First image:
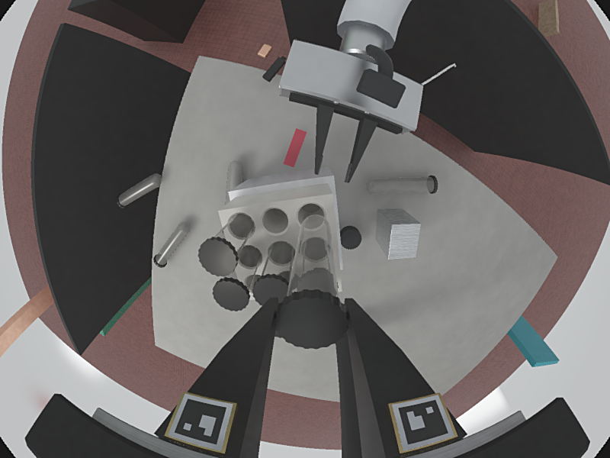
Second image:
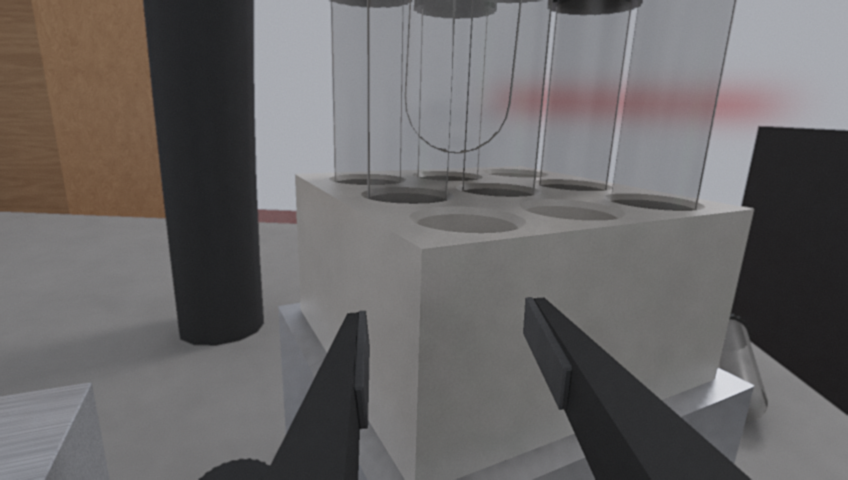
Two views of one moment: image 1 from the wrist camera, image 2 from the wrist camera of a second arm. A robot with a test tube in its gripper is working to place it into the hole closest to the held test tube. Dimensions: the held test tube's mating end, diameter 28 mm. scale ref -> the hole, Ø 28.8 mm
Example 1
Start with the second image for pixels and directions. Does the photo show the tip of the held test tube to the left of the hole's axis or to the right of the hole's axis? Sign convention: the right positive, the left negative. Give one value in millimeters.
-4.8
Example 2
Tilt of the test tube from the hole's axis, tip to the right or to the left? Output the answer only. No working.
Left
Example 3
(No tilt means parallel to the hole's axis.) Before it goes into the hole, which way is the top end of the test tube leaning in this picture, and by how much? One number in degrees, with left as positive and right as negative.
-2°
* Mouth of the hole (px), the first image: (311, 217)
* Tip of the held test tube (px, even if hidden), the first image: (315, 224)
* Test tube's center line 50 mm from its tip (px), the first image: (314, 246)
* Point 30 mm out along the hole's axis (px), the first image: (311, 227)
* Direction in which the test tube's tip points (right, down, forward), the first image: [0.06, -0.36, 0.93]
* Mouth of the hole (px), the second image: (467, 218)
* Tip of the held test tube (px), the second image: (453, 152)
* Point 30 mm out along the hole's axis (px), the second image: (473, 107)
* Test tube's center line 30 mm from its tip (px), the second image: (462, 33)
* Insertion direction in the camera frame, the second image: [-0.03, 0.96, 0.27]
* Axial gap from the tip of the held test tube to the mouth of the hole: 18.2 mm
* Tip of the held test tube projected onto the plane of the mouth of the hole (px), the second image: (450, 217)
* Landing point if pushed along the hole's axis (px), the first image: (315, 218)
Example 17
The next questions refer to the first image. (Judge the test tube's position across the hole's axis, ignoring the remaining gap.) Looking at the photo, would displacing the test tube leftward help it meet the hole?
Yes
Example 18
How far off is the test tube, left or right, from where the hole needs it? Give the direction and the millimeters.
4.4 mm right
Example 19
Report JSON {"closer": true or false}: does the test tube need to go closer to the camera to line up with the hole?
{"closer": true}
